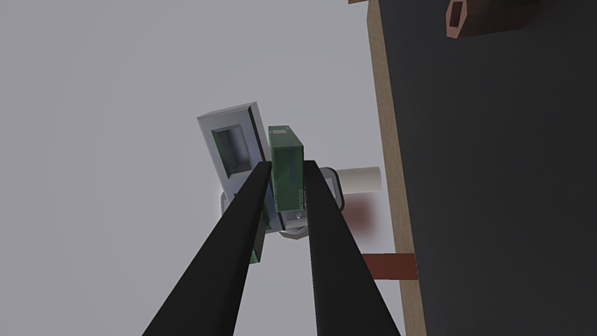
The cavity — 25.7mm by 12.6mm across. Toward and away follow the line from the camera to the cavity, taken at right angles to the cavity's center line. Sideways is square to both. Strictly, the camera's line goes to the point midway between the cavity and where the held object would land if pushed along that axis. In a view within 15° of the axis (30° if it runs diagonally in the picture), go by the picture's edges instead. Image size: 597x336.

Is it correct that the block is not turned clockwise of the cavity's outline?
No
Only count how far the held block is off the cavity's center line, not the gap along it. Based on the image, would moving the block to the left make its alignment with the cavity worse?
No
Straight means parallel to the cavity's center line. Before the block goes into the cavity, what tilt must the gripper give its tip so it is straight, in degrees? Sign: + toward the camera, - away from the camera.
+6°
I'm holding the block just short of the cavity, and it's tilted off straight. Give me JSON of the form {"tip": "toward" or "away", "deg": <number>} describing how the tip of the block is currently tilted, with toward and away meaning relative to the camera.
{"tip": "away", "deg": 6}
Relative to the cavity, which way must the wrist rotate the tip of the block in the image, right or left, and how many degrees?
Right, 5 degrees
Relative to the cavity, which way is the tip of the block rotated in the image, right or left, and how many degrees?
Left, 5 degrees
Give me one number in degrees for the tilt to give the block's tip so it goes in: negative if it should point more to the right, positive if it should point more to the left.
-5°
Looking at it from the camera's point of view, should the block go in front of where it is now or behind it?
behind
